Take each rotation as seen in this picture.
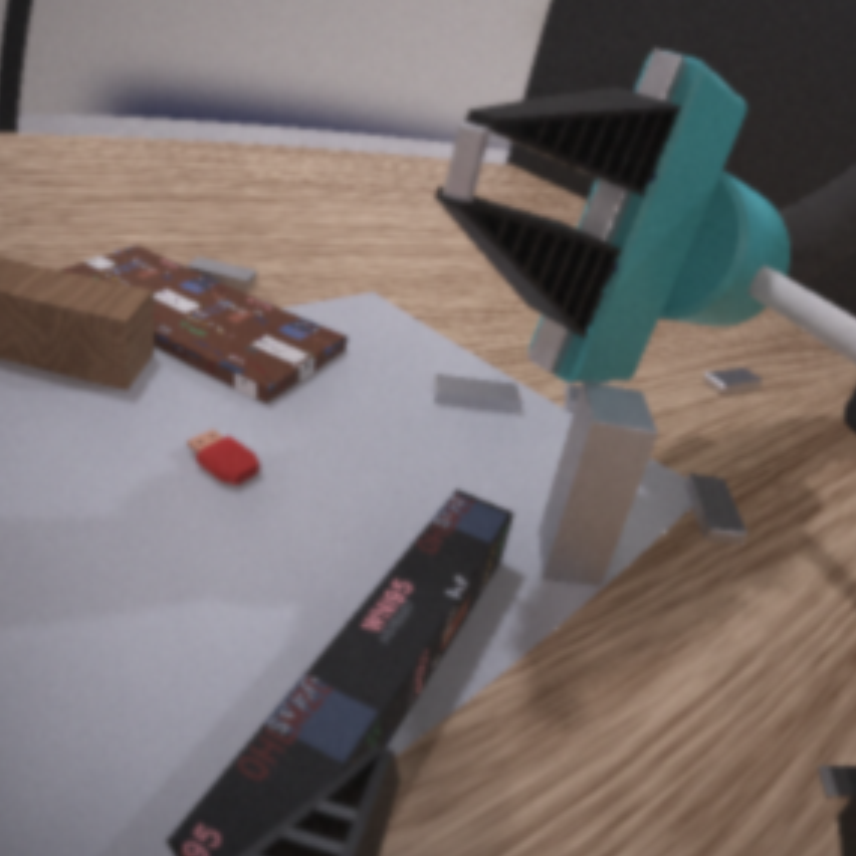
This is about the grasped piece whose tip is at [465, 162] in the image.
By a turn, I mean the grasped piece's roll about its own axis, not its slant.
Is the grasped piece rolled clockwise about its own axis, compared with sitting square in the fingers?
no
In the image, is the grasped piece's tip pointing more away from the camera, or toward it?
toward
